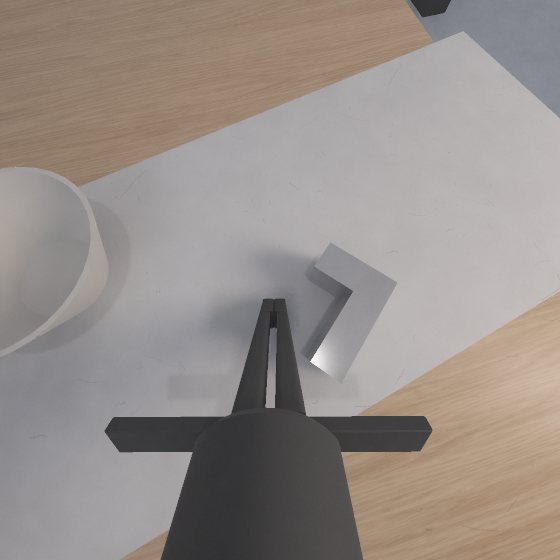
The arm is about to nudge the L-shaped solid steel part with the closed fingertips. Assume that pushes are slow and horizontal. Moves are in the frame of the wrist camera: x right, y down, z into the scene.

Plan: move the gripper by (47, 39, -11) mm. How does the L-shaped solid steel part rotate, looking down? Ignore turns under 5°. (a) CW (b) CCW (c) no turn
b
